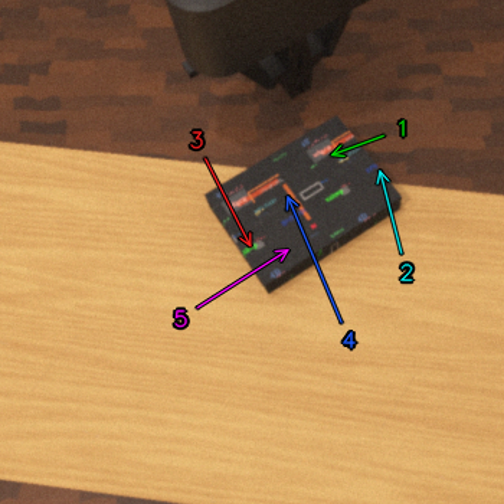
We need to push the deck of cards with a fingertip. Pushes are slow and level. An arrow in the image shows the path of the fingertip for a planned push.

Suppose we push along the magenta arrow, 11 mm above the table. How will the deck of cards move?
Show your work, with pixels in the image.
The push goes from (197, 307) to (287, 250).
In the image, it goes mostly right.
The center of mass is at (303, 202).
The push's line passes below the center of mass.
Pushing right, below the center of mass, turns it counterclockwise.
Answer: It slides, and turns counterclockwise by about 10° (seen from above).
